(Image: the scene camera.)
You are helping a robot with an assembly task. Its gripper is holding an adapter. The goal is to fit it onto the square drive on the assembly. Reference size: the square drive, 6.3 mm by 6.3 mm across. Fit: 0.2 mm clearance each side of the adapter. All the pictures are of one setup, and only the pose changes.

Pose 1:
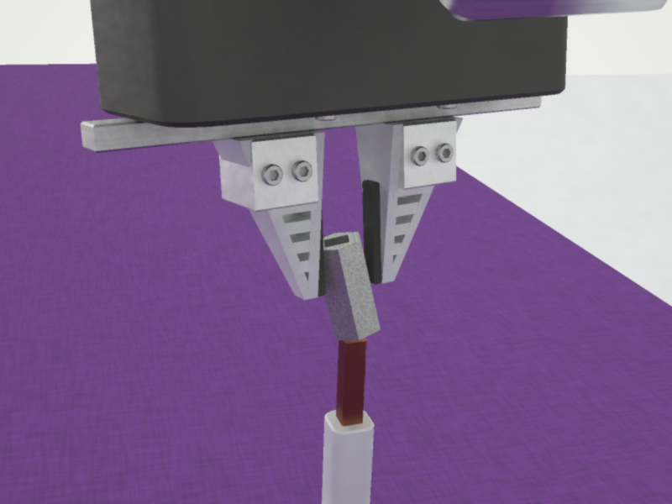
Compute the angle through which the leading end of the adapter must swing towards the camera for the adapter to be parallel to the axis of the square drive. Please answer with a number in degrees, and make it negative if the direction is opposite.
-1

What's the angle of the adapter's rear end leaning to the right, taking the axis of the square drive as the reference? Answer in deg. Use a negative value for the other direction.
-14

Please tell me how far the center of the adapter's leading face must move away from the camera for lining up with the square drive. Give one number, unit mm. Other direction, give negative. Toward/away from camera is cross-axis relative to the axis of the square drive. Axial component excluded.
2

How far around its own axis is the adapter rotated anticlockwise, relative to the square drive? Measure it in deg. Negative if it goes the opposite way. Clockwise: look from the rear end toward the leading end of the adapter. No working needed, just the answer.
-15

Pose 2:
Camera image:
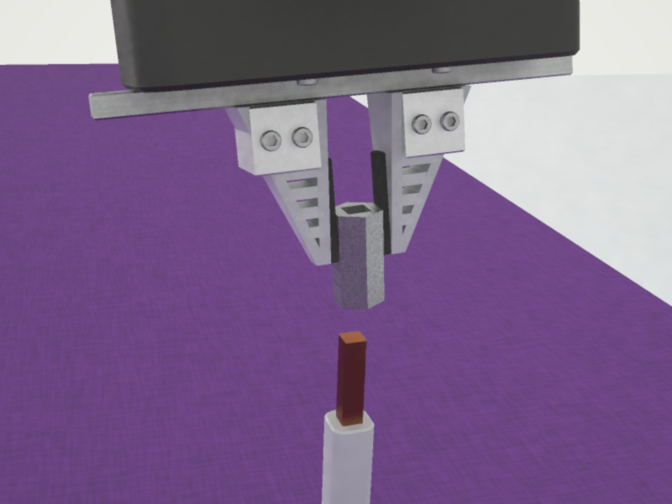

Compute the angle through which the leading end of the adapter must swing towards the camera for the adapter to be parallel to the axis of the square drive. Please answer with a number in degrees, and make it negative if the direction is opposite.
0

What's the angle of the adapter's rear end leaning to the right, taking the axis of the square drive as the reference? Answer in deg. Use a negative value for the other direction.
-4

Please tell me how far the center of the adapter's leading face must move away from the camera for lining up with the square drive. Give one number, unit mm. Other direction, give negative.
-3

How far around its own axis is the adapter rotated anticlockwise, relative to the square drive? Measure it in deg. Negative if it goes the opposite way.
0

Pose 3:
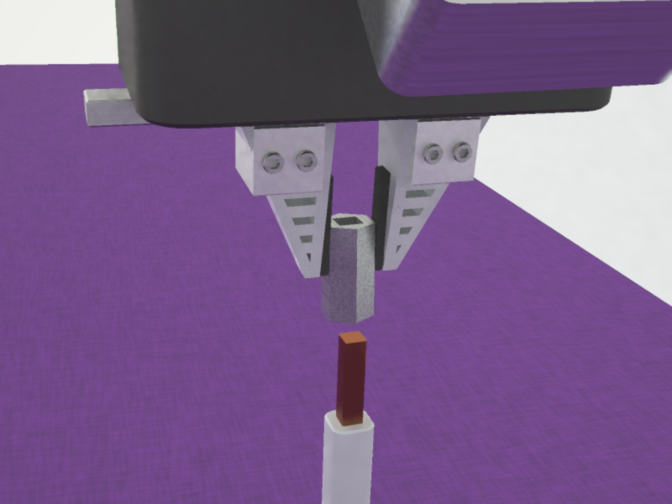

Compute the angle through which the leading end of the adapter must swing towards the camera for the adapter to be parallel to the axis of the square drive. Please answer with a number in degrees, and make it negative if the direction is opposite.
-1

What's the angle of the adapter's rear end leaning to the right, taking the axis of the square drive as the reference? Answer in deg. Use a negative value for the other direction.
-2

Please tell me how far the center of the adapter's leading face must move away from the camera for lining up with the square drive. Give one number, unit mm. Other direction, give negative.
2

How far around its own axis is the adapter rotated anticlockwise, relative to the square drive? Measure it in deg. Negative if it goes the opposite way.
-1

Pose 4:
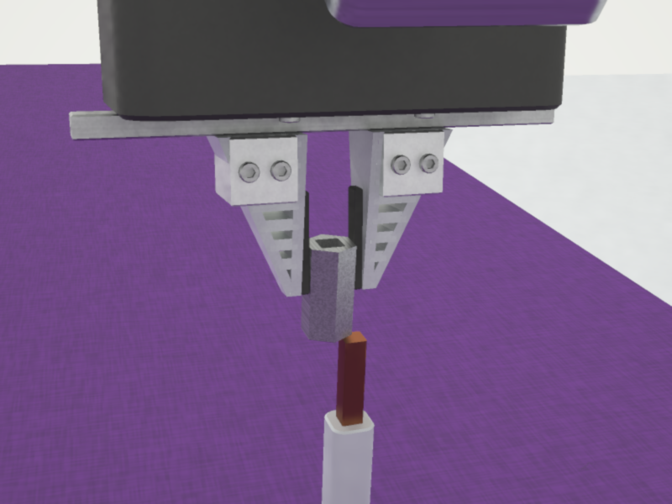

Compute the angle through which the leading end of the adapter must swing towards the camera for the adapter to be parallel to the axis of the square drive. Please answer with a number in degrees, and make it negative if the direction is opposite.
0

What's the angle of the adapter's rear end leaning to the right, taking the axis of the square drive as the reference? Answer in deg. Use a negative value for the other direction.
1

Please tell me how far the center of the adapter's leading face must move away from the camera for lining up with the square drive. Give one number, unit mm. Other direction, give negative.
-1

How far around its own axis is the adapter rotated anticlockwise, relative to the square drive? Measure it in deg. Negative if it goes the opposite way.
0

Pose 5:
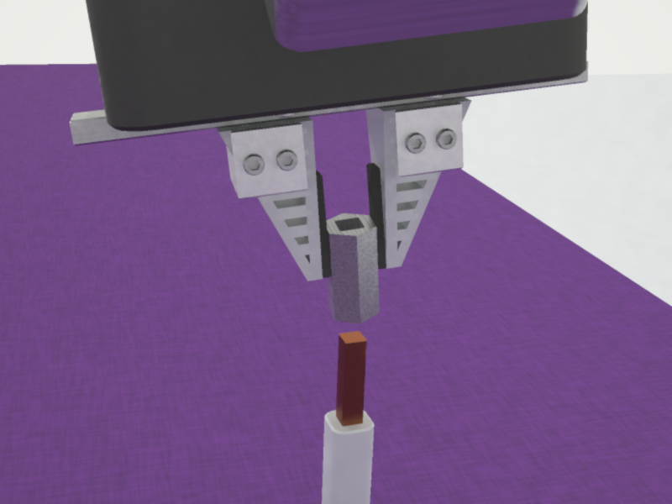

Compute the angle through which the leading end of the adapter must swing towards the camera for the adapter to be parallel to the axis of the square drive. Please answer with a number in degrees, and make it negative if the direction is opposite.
7

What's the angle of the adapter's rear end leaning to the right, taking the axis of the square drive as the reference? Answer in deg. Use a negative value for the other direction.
-5

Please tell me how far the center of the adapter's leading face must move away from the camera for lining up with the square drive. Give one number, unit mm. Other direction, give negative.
0

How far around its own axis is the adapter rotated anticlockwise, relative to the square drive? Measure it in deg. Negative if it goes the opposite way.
-5

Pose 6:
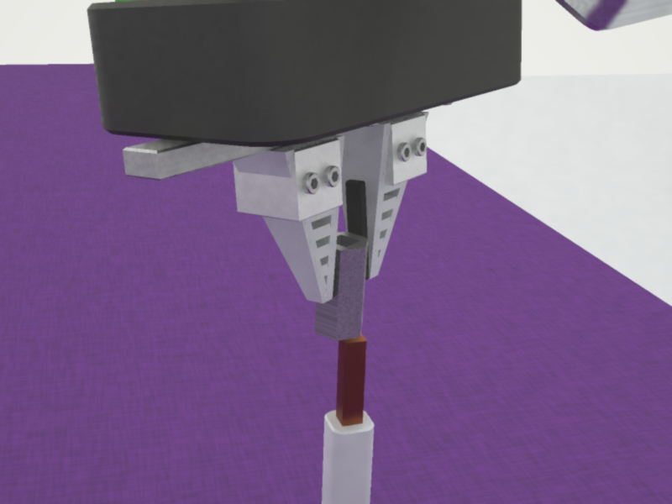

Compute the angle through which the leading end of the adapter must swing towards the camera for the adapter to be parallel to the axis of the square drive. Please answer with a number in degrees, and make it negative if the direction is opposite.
1

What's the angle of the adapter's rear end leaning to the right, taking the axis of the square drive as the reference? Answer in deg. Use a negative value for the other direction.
1

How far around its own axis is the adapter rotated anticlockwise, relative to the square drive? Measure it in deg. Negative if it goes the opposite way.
34

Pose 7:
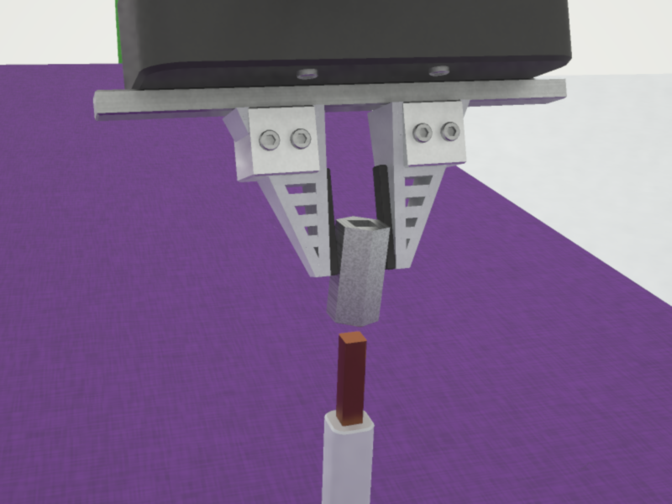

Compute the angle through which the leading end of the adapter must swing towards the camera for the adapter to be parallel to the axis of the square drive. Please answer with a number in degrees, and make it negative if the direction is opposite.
-5

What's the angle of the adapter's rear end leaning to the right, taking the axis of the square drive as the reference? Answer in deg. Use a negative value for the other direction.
4

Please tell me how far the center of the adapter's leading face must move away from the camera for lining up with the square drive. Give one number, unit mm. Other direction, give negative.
4

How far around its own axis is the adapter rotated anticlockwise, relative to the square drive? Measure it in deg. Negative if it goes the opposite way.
0
